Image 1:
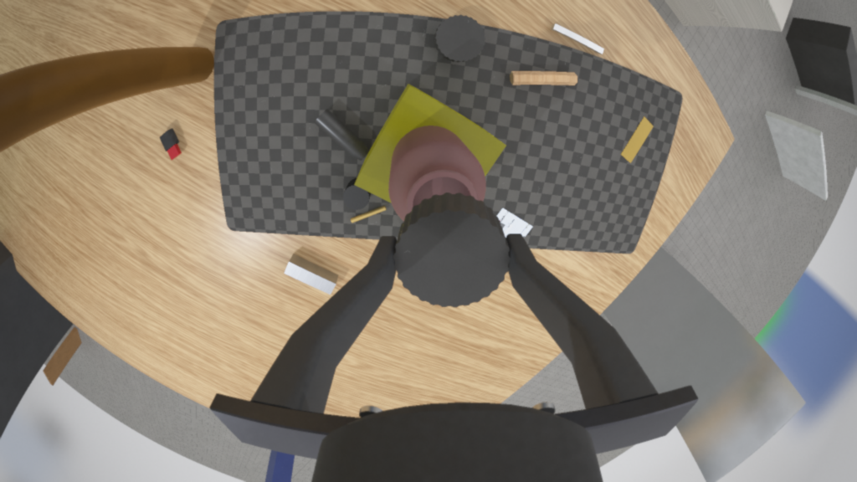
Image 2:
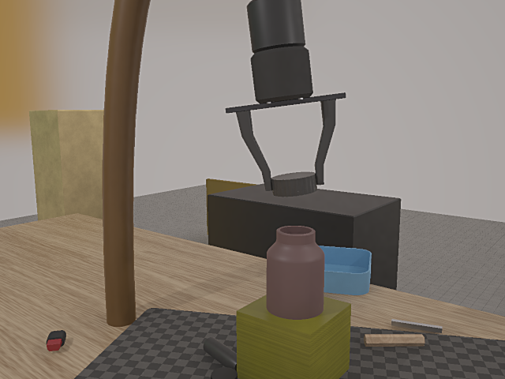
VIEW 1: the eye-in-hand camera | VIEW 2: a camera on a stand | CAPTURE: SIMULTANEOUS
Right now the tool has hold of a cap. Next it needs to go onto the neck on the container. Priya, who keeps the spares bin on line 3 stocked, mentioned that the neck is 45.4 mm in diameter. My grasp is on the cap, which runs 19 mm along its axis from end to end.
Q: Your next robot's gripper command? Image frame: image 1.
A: Tilt the cap's tail end 7° to the right, pivoting on its leading end. Move the cap 1.2 mm to the right and 0.6 mm away from the viewer. Then slide it straight on.

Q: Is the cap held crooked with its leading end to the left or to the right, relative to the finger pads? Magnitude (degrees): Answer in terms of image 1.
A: 0°
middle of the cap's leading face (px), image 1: (451, 241)
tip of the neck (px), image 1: (442, 205)
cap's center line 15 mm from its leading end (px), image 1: (451, 258)
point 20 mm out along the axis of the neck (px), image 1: (447, 219)
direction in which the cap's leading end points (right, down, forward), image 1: [0.02, -0.50, 0.86]
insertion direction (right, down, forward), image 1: [-0.10, -0.49, 0.87]
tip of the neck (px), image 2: (295, 230)
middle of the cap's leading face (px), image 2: (295, 192)
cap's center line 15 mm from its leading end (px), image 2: (293, 179)
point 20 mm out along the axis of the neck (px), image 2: (295, 213)
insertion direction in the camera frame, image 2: [0.00, 0.99, 0.17]
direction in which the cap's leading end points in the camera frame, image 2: [0.13, 0.98, 0.16]
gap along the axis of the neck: 45.4 mm
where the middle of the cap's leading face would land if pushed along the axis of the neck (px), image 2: (294, 230)
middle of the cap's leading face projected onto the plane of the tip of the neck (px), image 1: (440, 205)
